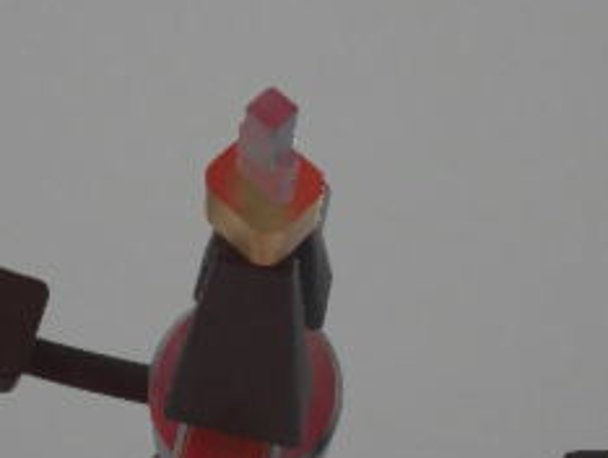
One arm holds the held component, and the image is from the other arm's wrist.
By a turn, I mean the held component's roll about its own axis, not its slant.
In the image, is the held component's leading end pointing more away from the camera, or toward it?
Toward

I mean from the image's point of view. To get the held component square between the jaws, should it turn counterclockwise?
Yes
